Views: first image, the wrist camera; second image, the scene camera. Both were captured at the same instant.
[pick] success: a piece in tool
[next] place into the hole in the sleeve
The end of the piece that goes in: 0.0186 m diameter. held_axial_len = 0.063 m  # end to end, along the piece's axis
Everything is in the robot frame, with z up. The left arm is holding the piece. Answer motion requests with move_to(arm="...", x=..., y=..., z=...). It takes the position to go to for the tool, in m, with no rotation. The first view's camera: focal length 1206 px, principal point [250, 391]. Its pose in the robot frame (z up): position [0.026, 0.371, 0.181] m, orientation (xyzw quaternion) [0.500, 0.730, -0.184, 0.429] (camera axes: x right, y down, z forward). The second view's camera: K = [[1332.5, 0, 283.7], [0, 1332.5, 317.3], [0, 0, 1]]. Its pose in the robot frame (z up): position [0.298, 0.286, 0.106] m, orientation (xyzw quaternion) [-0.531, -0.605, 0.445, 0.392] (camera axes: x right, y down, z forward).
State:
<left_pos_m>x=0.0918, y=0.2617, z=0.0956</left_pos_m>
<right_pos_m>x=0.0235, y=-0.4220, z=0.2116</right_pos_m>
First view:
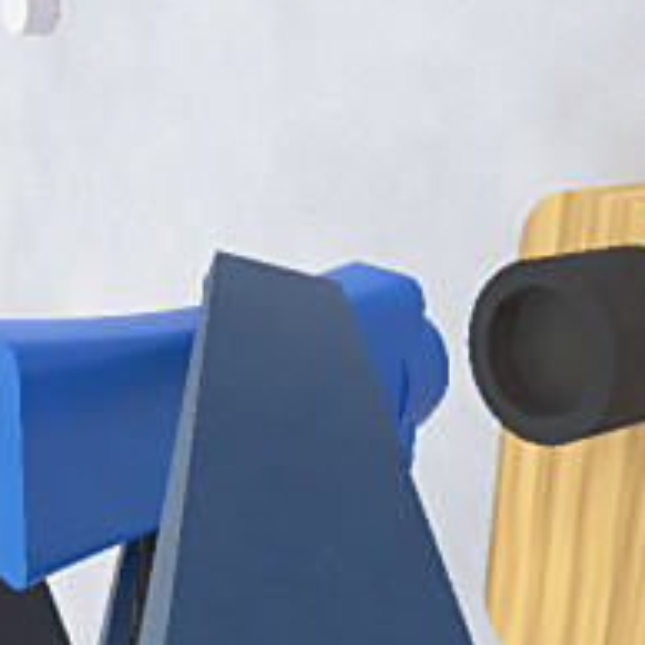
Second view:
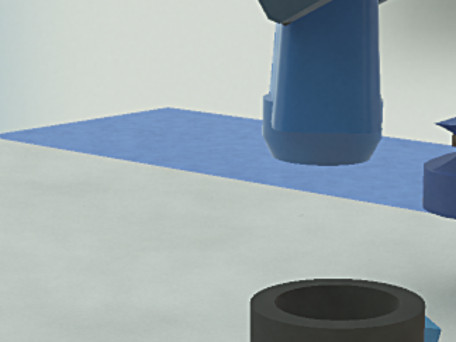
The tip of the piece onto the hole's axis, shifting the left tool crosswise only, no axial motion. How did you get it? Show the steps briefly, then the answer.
Now at x=0.0918, y=0.2617, z=0.0956
Move by x=0.0009, y=0.0030, z=0.0000
x: 0.0918 + 0.0009 = 0.0927
y: 0.2617 + 0.0030 = 0.2647
z: 0.0956 + 0.0000 = 0.0956
Answer: move_to(arm="left", x=0.0927, y=0.2647, z=0.0956)
